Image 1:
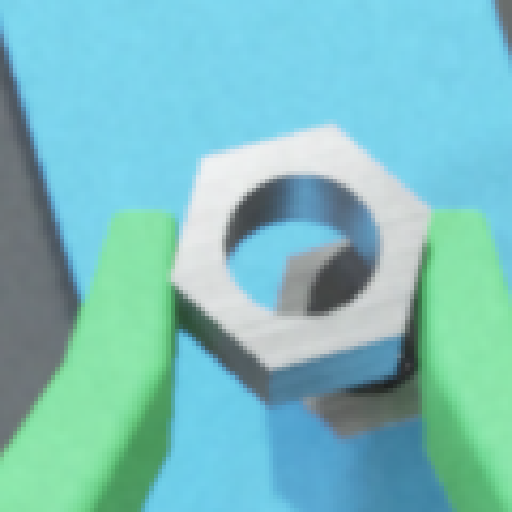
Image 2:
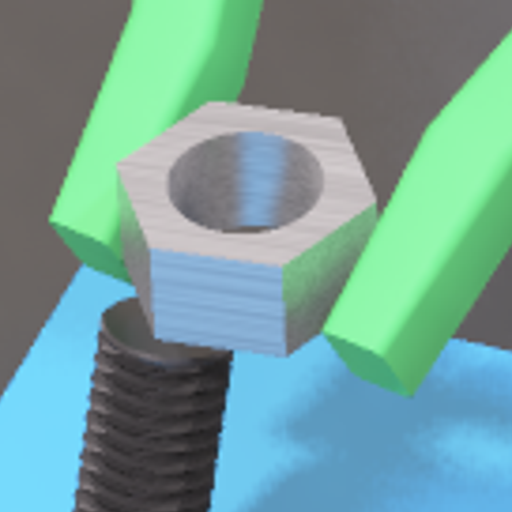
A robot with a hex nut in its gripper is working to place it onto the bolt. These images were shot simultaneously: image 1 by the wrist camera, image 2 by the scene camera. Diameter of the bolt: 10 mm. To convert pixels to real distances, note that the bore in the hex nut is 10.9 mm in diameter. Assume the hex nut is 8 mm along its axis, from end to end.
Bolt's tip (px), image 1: (375, 302)
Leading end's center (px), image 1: (297, 291)
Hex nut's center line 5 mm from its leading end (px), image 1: (300, 264)
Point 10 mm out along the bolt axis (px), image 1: (380, 287)
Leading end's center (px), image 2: (250, 276)
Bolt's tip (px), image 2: (168, 326)
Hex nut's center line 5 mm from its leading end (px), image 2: (247, 221)
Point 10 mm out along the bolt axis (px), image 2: (186, 200)
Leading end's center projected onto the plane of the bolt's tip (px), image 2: (238, 355)
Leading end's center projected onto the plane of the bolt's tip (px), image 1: (297, 300)

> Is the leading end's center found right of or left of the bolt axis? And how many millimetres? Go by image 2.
Right, 5 mm

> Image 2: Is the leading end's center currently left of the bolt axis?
No

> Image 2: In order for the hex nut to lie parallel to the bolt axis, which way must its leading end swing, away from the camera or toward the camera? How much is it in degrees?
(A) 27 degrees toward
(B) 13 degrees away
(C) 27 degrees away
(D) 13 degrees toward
D

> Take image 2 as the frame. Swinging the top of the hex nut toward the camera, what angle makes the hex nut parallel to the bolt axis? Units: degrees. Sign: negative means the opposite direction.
-13

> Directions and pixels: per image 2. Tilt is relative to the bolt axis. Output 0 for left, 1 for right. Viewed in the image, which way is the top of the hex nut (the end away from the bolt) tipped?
0

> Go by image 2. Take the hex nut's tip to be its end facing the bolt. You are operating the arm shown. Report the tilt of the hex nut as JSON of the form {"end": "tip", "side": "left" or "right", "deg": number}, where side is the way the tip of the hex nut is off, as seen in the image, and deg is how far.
{"end": "tip", "side": "right", "deg": 9}

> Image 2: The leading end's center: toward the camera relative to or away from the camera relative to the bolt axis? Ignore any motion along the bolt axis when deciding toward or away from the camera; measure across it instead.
Toward
